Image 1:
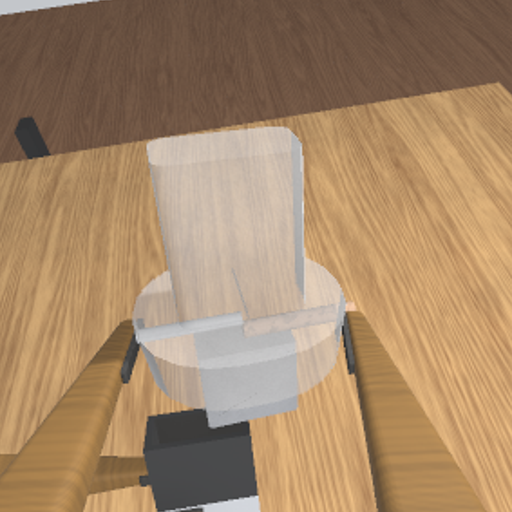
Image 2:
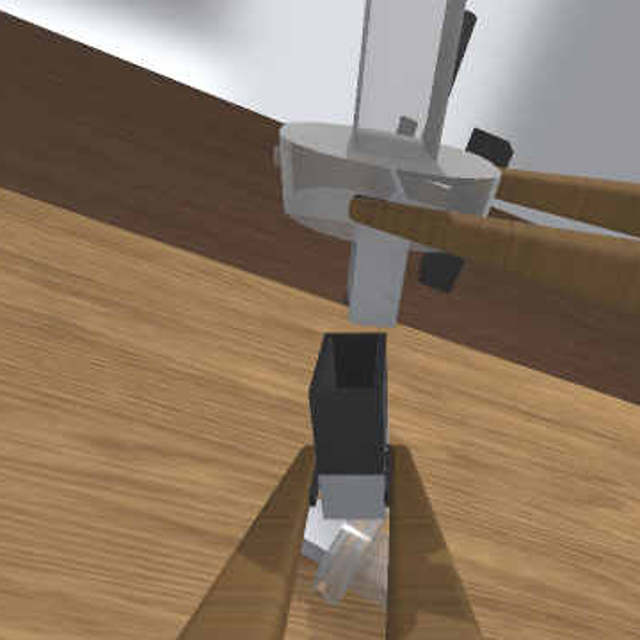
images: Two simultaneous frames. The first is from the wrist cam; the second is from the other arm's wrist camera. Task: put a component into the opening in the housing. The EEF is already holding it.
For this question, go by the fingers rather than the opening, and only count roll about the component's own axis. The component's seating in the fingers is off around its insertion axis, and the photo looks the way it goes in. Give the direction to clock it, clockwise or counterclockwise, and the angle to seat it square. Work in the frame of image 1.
clockwise, 13°
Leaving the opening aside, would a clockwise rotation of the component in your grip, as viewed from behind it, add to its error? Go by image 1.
No
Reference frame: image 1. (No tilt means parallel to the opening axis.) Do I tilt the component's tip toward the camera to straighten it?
Yes.
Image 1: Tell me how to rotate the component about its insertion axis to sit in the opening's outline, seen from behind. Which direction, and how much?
Clockwise, 5 degrees
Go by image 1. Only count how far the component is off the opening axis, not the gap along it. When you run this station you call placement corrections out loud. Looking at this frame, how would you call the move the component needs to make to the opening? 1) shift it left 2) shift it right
1
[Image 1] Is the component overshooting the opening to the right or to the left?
right
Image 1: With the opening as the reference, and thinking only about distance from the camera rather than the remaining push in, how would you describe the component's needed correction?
Further from the camera
